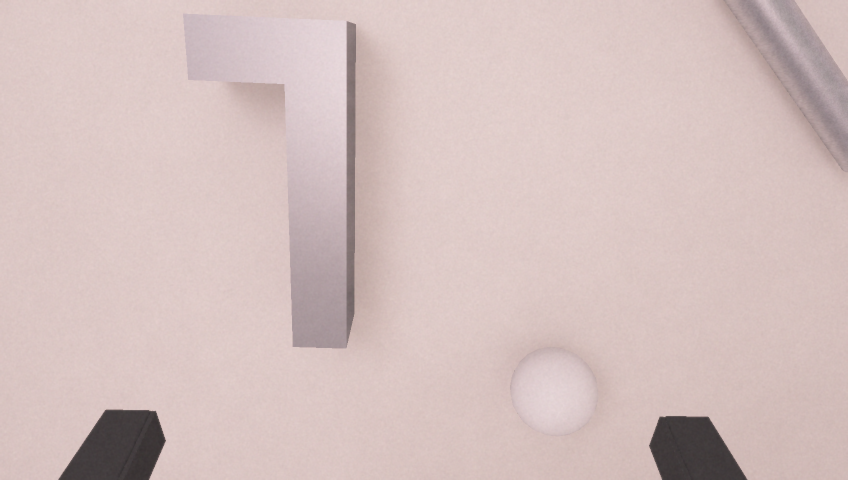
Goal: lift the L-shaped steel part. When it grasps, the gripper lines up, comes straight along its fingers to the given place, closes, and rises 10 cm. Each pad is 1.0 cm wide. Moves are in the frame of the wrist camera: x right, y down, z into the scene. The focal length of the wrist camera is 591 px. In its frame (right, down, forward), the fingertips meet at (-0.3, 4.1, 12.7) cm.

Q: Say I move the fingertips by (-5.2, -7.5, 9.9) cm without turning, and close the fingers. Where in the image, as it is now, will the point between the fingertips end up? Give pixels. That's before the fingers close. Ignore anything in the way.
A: (280, 151)

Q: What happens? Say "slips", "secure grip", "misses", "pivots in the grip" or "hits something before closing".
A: secure grip

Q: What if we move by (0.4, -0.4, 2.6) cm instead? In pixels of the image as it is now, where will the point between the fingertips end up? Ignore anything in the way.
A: (429, 383)

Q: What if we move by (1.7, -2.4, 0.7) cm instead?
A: (486, 311)

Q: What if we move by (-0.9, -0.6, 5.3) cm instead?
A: (384, 352)

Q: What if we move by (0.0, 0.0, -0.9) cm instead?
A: (408, 443)

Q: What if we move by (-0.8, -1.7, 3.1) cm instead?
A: (380, 329)

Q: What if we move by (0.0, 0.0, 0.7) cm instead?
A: (410, 418)
